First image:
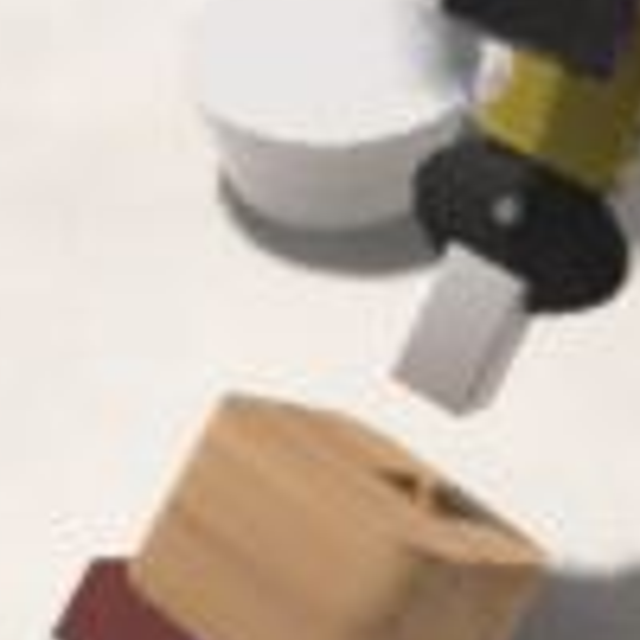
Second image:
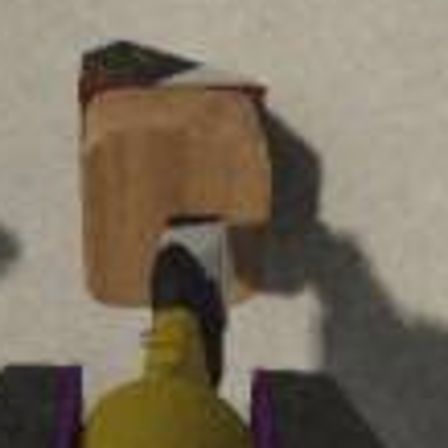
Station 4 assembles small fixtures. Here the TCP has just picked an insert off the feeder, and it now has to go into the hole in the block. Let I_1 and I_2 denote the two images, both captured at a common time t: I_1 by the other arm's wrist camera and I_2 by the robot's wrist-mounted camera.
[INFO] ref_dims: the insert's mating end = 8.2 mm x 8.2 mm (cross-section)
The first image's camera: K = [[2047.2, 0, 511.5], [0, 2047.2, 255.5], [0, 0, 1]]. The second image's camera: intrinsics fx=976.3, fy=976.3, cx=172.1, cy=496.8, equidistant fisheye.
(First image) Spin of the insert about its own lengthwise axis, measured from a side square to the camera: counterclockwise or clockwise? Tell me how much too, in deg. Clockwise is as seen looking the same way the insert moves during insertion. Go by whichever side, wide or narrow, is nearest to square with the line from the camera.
Unclear from this view: somewhere between 36° clockwise and 2° clockwise. A closer look or another angle would help.
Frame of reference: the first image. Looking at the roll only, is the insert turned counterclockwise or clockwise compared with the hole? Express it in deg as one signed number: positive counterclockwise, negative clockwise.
14
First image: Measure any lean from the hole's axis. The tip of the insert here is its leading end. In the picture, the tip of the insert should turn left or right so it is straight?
left
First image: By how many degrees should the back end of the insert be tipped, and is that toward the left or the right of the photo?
4°, toward the right.
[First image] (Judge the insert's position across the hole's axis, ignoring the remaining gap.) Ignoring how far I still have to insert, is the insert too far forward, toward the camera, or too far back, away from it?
It's too far back.
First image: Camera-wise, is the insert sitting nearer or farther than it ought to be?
farther
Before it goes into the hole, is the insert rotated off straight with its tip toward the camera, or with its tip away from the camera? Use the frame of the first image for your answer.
It's rotated with its tip away from the camera.
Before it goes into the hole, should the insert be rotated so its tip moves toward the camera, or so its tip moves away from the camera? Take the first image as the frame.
It should be rotated so its tip moves toward the camera.
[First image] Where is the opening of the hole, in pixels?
(428, 495)
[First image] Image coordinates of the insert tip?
(439, 392)
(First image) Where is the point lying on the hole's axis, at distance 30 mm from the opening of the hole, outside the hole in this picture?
(589, 211)
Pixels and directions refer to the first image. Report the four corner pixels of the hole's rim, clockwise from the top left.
(370, 467), (419, 474), (485, 522), (438, 518)
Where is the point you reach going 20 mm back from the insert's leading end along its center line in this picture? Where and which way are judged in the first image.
(531, 200)
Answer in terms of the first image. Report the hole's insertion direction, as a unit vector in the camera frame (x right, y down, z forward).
[-0.49, 0.87, 0.10]
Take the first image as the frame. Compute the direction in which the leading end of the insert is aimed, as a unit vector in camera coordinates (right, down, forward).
[-0.42, 0.88, 0.22]
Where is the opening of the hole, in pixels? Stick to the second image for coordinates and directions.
(198, 242)
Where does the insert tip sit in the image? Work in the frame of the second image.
(199, 250)
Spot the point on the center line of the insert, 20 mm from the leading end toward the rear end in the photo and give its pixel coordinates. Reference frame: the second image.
(186, 338)
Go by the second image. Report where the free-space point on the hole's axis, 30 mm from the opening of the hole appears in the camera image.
(212, 372)
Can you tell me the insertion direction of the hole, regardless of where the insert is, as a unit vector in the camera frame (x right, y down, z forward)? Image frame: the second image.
[-0.04, -0.72, 0.69]
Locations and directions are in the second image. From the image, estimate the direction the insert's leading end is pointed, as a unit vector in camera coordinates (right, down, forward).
[0.10, -0.72, 0.69]
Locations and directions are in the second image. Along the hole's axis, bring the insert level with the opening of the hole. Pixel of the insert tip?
(195, 218)
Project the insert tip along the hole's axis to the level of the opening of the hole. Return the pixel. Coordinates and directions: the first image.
(394, 472)
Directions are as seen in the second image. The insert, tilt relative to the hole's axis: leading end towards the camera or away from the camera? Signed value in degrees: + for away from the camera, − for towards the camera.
1
